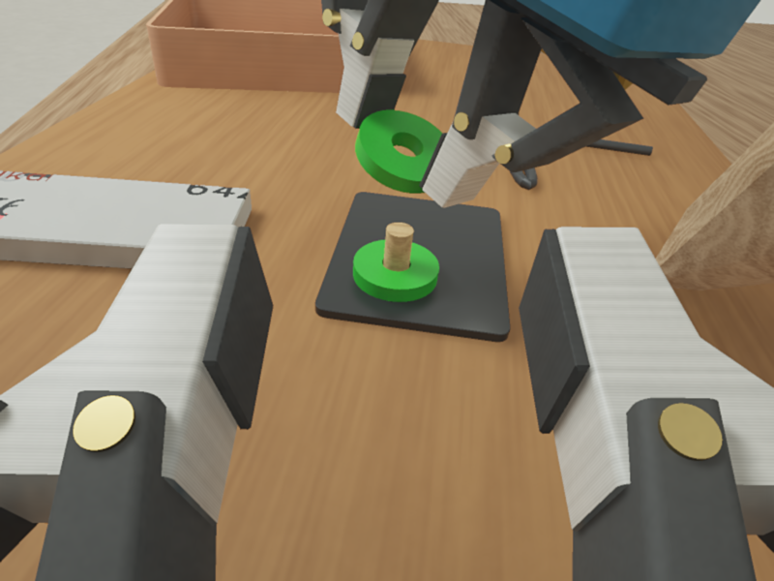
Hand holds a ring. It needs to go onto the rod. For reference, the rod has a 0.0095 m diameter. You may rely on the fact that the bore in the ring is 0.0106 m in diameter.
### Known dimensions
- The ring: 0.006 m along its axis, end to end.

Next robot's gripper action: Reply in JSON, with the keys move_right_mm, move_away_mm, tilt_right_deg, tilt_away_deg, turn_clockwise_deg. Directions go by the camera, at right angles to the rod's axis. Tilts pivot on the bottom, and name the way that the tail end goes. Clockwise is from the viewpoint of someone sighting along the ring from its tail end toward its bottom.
{"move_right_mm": 1.8, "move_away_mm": -2.4, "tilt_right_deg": -14, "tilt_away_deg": 17, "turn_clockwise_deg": 0}
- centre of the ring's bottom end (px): [401, 157]
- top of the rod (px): [399, 229]
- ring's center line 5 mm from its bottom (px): [406, 146]
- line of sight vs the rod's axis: 59 degrees
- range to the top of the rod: 18.5 cm
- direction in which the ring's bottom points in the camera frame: [-0.29, 0.53, 0.80]
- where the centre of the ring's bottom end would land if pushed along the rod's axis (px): [395, 225]
